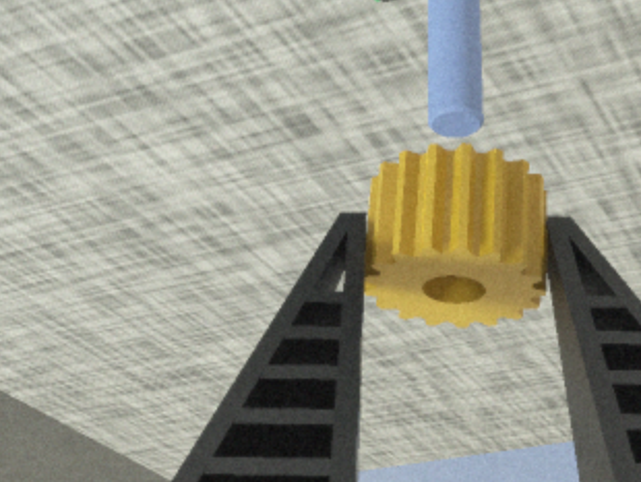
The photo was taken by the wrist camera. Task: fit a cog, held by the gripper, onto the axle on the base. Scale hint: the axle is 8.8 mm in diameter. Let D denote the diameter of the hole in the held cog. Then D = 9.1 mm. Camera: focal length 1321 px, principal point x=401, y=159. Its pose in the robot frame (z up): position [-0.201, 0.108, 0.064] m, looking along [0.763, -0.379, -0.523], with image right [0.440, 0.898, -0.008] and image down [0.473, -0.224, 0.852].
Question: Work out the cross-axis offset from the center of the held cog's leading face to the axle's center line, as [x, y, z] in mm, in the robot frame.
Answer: [4.6, -2.3, 0.0]
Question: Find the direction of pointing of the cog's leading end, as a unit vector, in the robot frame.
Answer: [0.02, 0.05, -1.00]
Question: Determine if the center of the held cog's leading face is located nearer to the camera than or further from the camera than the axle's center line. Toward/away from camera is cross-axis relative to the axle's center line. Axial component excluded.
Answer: Nearer
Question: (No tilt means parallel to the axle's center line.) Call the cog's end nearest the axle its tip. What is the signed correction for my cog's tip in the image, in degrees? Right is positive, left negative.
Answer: -3.1°
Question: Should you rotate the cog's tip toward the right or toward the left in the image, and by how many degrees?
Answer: Toward the left, 3.1°
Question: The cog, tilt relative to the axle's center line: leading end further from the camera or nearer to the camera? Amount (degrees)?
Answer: 0.0°
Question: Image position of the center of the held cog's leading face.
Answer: x=458, y=189
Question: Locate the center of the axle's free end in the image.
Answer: x=455, y=125
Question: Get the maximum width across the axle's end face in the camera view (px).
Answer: 48 px
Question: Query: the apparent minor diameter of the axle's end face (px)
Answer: 26 px
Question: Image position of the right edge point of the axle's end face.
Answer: x=479, y=124
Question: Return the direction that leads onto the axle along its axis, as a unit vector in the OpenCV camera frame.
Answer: [0.01, -0.85, 0.52]
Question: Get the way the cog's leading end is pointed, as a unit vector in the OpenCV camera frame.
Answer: [0.06, -0.85, 0.52]
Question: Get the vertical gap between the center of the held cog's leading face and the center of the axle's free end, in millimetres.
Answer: 15 mm
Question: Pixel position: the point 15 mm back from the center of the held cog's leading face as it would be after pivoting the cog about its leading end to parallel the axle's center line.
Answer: x=460, y=281
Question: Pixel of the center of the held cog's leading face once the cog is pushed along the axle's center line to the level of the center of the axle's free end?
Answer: x=457, y=106
